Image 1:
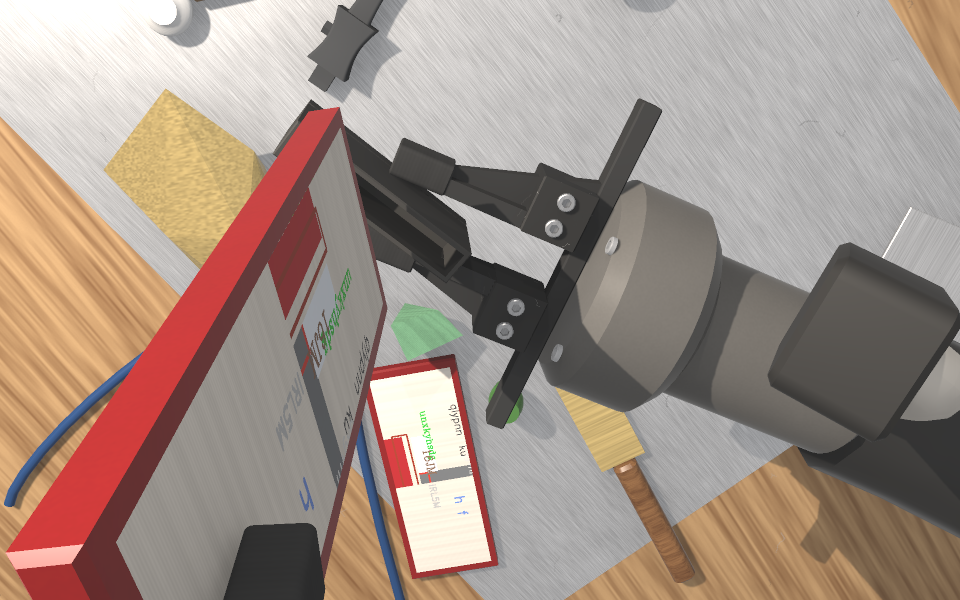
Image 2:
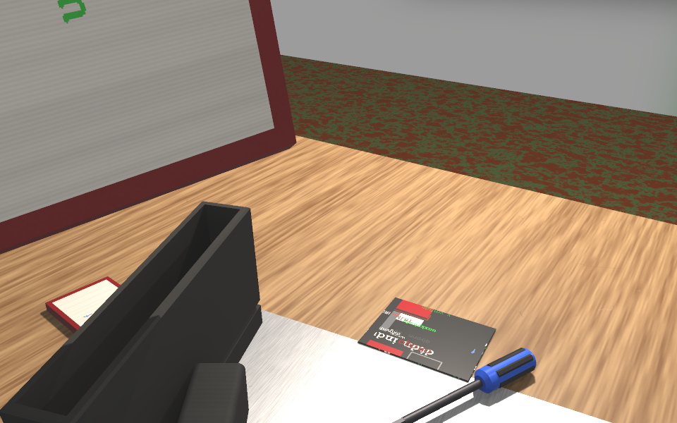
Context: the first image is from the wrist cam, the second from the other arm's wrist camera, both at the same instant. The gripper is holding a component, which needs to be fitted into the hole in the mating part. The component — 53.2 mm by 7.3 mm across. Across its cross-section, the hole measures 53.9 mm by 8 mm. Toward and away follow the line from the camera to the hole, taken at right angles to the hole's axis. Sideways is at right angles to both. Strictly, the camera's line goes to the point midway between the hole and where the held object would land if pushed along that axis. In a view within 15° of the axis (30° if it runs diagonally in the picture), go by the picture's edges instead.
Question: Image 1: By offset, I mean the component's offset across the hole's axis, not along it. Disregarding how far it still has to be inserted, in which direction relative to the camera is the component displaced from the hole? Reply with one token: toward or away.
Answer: toward
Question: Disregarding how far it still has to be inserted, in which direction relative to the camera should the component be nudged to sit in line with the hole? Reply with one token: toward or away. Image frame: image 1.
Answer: away
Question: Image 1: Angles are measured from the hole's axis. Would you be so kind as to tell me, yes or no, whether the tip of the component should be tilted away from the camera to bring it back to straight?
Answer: Yes
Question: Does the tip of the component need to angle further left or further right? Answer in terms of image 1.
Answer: Further left
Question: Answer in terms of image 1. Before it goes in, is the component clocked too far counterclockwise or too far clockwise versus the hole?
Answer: clockwise
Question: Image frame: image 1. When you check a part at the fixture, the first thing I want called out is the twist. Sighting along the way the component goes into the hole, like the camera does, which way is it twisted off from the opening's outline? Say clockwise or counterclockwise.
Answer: clockwise
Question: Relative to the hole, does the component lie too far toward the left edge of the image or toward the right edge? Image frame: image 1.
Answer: It lies too far toward the left edge.
